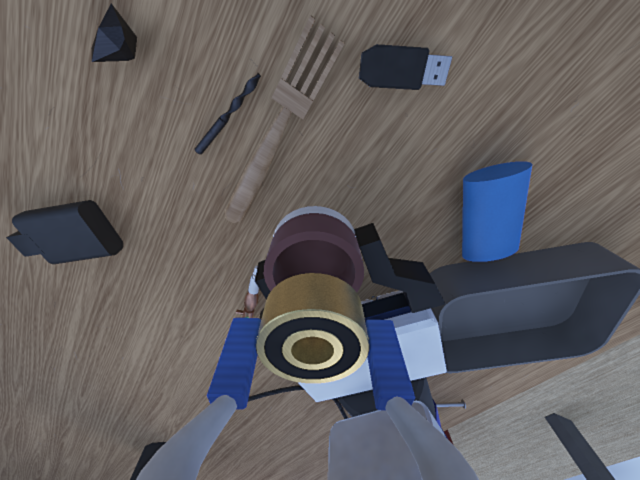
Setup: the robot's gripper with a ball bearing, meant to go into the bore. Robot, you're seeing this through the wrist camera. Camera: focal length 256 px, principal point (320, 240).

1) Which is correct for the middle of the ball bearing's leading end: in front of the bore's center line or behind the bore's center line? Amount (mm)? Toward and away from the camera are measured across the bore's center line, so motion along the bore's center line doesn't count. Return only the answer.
0 mm

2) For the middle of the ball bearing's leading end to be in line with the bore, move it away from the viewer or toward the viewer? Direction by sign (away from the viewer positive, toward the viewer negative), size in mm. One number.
0

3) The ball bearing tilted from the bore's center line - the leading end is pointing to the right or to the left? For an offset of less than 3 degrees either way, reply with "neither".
neither
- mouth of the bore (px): (314, 275)
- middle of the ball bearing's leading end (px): (313, 311)
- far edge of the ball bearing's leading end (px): (312, 343)
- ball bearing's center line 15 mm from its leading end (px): (312, 349)
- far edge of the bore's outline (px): (313, 305)
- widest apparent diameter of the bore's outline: 83 px
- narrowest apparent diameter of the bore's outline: 65 px
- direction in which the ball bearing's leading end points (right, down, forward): [0.00, -0.50, 0.86]
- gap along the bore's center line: 20 mm
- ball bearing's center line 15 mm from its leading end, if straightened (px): (312, 349)
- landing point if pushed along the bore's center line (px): (314, 275)
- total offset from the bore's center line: 0 mm
